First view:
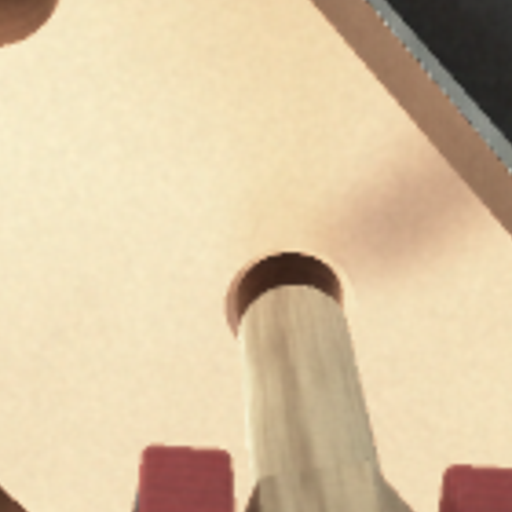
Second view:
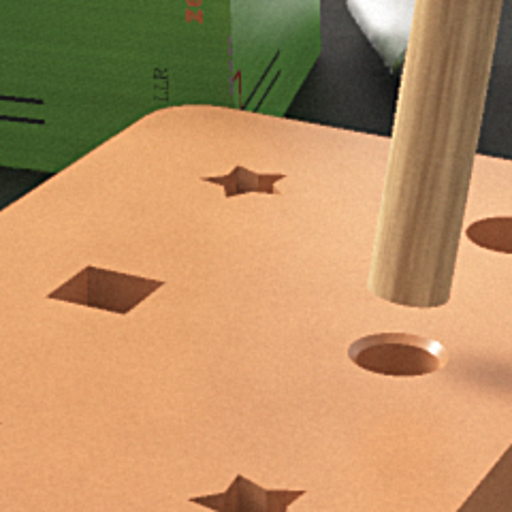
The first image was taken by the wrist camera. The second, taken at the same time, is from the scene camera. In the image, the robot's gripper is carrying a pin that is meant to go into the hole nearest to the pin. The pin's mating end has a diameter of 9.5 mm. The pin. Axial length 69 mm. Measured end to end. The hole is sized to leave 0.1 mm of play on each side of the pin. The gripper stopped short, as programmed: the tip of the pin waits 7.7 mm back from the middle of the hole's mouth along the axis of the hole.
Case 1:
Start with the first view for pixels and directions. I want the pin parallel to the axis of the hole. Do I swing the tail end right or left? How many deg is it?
1° left

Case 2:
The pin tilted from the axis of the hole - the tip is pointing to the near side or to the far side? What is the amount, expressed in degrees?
7° to the far side

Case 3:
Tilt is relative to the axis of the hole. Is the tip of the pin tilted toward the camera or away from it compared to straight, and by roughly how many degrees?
Away from the camera, 7°

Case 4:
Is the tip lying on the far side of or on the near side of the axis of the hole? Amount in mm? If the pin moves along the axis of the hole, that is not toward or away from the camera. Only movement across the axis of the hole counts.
0.9 mm to the near side

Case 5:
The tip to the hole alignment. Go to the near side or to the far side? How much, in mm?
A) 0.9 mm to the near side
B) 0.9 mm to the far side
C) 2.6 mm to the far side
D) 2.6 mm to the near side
B
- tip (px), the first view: [294, 337]
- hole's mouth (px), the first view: [290, 306]
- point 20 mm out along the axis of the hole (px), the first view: [299, 419]
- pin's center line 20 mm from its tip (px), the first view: [308, 430]
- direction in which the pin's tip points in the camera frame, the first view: [0.01, -0.34, 0.94]
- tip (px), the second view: [408, 291]
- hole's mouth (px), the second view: [398, 354]
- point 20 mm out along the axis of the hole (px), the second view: [406, 191]
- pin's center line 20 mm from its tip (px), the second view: [437, 125]
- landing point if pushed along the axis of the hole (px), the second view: [405, 352]
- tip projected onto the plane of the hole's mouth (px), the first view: [290, 296]

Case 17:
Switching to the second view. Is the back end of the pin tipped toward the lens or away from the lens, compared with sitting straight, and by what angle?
Away from the lens, 3°

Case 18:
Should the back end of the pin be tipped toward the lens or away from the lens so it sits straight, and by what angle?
Toward the lens, 3°

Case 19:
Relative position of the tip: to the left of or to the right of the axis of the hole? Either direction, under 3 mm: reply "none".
none

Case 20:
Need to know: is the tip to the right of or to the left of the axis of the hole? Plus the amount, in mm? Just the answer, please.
0.8 mm right
